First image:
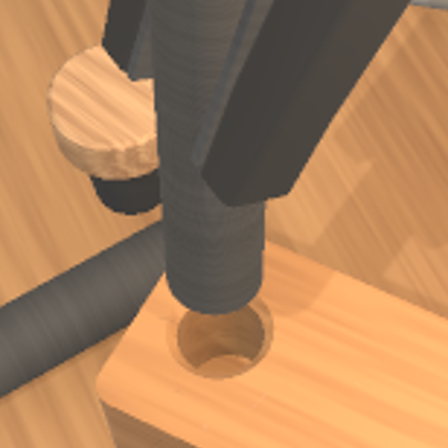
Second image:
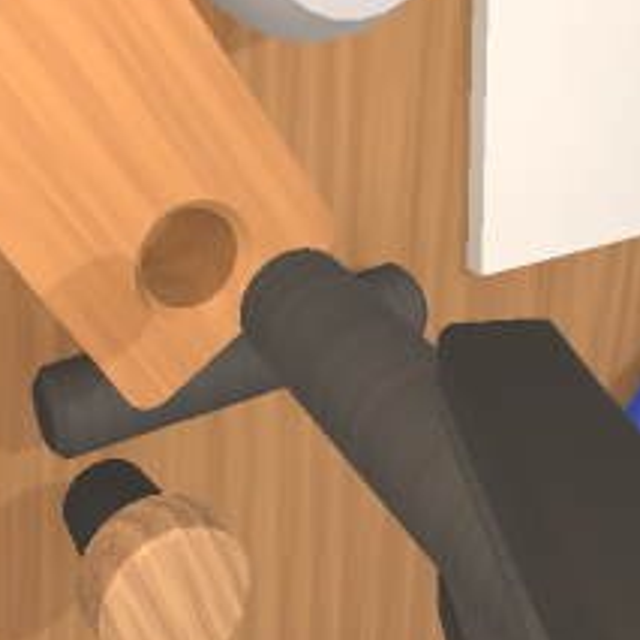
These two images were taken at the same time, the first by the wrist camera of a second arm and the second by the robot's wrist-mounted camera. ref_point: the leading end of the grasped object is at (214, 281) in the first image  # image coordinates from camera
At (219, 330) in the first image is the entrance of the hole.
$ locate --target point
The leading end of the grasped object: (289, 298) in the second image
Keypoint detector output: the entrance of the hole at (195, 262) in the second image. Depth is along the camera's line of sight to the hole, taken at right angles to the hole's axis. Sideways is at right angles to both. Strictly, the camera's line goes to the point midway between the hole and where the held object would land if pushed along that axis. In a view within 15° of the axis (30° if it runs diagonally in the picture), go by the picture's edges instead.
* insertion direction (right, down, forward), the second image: [-0.41, -0.22, 0.89]
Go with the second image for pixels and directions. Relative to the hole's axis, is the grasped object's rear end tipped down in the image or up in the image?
down
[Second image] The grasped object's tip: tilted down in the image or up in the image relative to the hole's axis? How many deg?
up, 5.3 deg
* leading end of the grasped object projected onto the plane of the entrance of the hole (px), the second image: (203, 233)
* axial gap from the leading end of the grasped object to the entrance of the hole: 2.7 cm
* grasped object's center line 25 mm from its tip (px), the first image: (213, 190)
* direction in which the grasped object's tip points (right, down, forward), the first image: [-0.07, 0.54, 0.84]
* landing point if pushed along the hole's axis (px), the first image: (224, 352)
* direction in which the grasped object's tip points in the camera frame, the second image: [-0.33, -0.27, 0.91]
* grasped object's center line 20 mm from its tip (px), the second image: (358, 369)
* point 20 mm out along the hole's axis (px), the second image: (255, 311)
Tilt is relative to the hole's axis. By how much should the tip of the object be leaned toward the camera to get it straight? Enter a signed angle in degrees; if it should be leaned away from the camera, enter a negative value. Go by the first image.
-4.2°
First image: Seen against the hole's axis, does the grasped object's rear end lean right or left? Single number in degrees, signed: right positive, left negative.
3.8
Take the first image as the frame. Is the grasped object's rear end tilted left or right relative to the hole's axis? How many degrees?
right, 3.8 deg
